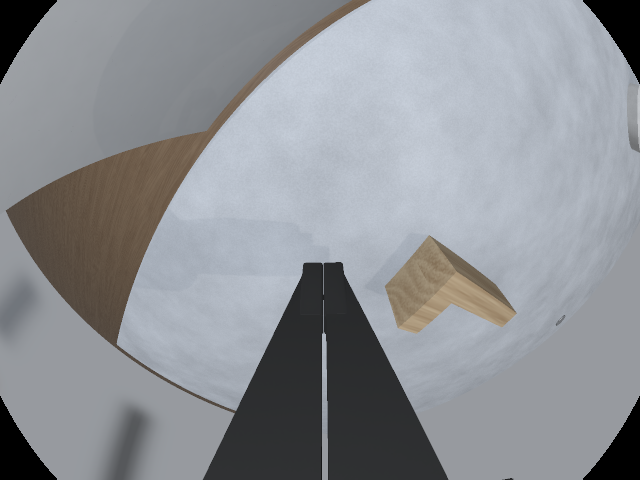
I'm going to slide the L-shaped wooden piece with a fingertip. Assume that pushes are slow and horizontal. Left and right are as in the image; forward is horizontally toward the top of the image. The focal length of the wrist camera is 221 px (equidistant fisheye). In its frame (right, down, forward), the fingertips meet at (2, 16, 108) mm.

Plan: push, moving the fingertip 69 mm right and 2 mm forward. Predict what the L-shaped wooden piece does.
It slides, and turns clockwise by about 10° (seen from above).

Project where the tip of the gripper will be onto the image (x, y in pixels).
(449, 266)

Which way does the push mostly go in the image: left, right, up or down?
right

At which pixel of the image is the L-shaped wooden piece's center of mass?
(462, 289)

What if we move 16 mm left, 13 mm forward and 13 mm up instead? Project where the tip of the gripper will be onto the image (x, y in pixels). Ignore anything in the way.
(285, 267)

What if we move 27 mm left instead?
(269, 271)

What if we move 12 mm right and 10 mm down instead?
(346, 261)
